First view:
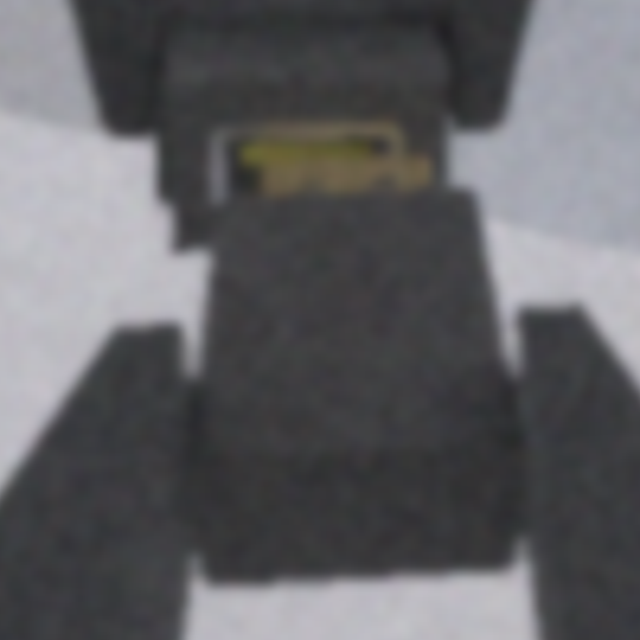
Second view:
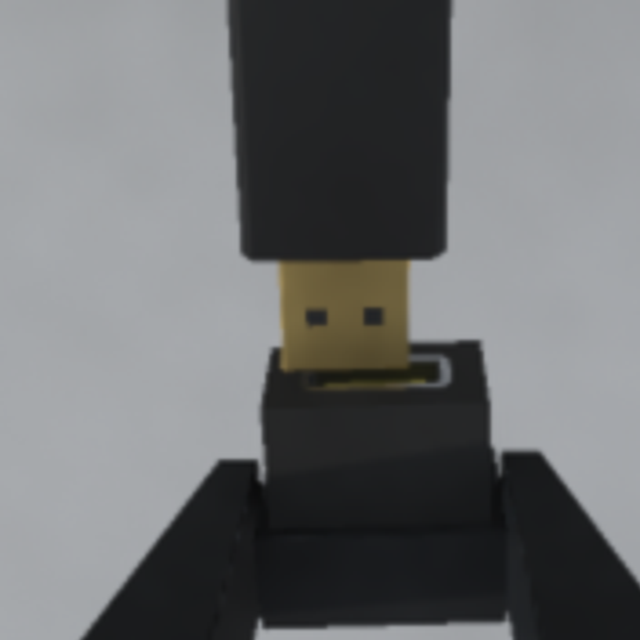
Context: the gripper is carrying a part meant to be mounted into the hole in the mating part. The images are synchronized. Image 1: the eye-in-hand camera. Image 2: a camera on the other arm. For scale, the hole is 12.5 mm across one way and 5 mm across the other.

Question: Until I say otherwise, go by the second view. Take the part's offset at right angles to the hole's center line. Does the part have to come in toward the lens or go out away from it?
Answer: in

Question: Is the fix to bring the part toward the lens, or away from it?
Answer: Toward the lens, 1.3 mm.

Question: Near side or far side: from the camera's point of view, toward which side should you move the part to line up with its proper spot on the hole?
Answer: Near side

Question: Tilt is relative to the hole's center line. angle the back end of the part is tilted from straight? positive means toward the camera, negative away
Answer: +2°

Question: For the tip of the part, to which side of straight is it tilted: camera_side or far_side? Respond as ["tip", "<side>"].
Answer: ["tip", "far_side"]

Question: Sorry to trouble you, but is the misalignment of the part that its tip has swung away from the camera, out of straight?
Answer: Yes

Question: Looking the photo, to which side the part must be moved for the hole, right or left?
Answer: Right

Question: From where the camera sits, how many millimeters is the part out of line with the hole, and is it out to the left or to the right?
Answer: 2.8 mm, to the left

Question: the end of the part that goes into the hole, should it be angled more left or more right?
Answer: right

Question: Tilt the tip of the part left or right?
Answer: Right

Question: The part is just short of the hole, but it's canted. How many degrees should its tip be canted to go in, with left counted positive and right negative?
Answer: -2°
